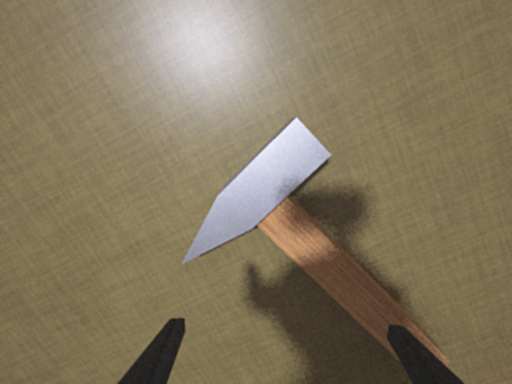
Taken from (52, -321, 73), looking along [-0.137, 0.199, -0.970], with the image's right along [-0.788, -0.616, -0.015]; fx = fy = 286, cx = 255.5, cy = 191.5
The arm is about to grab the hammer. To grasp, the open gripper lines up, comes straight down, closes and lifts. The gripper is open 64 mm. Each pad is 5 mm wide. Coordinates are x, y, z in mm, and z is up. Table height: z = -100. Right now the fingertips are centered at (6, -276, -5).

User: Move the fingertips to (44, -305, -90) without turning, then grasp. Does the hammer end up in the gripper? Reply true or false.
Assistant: false
